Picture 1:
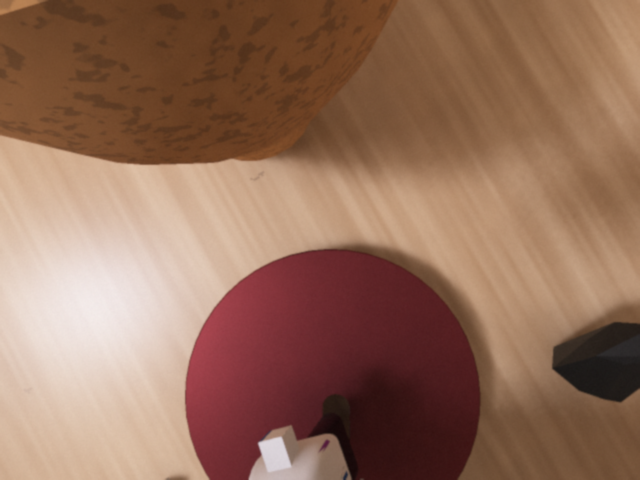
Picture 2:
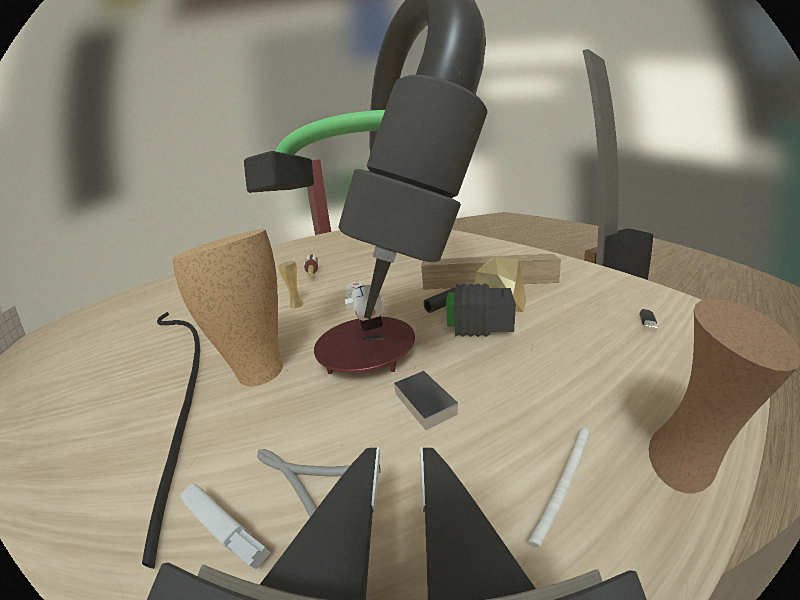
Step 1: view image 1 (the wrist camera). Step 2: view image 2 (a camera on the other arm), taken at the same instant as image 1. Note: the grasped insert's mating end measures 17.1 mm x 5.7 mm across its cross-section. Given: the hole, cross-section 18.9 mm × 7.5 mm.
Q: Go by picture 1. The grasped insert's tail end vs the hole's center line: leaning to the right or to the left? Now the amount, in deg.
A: 17 degrees left
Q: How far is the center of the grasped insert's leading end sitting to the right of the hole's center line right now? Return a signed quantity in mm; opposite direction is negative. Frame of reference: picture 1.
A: 0.8
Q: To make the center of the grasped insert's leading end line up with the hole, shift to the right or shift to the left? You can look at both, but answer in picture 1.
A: Left
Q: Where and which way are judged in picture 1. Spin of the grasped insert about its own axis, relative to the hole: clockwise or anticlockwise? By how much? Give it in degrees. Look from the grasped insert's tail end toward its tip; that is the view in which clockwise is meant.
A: 19 degrees anticlockwise
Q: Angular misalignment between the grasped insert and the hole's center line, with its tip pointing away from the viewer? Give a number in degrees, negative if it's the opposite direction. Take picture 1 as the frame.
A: -2
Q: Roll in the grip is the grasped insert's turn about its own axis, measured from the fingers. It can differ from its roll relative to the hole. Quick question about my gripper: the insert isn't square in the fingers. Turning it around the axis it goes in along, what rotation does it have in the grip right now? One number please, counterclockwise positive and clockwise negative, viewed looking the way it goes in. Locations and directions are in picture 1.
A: 20°
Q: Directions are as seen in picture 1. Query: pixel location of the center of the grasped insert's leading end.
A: (340, 444)
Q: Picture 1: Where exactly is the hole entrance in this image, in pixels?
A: (336, 428)
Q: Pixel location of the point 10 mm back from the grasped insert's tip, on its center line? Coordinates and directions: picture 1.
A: (328, 464)
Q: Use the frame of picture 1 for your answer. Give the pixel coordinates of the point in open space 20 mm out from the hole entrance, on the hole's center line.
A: (338, 464)
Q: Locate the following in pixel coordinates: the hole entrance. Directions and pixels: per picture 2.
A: (374, 337)
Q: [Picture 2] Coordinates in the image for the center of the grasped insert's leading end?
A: (372, 326)
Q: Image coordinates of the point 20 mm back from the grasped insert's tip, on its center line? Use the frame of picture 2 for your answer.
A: (368, 307)
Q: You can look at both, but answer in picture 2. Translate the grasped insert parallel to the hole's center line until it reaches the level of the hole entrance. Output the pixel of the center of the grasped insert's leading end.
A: (374, 337)
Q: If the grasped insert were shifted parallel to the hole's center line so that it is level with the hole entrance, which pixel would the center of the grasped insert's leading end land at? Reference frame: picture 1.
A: (339, 429)
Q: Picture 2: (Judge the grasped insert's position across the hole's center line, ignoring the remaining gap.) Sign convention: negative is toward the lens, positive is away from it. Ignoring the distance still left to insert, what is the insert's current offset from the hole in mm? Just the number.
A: 0.7
